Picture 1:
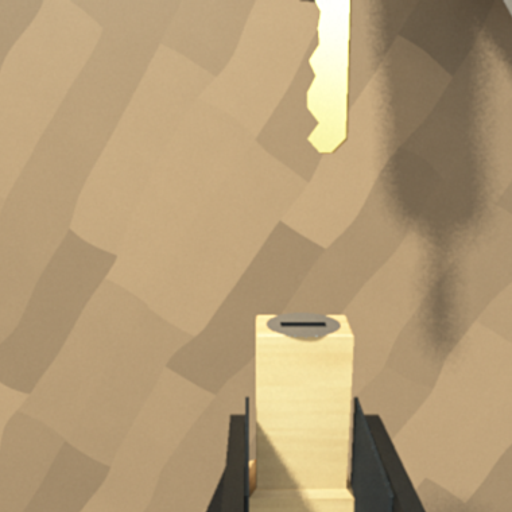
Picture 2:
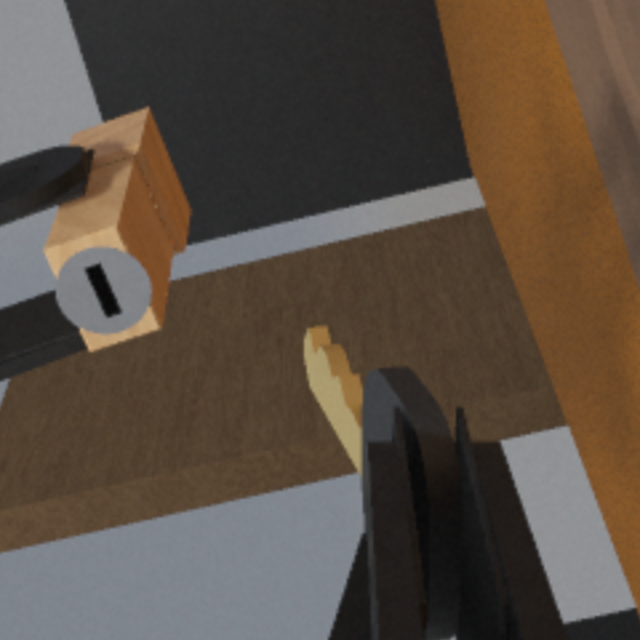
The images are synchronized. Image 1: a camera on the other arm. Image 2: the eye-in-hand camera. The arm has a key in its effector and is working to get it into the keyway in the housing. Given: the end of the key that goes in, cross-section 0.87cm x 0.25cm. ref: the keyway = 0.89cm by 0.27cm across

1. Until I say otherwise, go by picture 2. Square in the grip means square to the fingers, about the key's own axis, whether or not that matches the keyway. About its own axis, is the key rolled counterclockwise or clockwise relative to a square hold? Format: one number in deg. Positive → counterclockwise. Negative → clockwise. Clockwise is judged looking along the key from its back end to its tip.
0

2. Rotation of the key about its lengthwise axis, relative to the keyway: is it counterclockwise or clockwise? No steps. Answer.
Clockwise

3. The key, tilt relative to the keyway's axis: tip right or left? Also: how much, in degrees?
Left, 11 degrees

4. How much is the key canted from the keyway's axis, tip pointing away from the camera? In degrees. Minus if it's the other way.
5

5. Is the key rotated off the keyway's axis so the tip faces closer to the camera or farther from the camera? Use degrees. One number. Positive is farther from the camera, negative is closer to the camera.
5

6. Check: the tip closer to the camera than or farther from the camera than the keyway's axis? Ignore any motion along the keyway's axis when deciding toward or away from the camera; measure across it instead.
Closer
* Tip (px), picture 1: [326, 152]
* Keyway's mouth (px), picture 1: [303, 324]
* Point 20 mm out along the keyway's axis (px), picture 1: [305, 223]
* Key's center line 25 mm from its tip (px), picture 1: [329, 34]
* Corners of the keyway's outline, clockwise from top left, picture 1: [280, 322], [325, 322], [326, 326], [280, 326]
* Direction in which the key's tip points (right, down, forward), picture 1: [-0.01, 0.99, 0.15]
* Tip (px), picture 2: [313, 347]
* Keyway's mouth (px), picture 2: [103, 290]
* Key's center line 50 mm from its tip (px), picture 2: [420, 520]
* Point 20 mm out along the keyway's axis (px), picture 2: [89, 346]
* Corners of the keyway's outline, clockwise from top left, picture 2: [83, 268], [100, 262], [122, 313], [106, 318]
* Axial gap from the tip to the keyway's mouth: 29.6 mm
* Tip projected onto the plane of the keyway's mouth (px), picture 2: [307, 264]
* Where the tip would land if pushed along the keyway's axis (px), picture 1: [322, 281]

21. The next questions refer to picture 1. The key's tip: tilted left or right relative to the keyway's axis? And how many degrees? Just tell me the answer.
Right, 1 degree
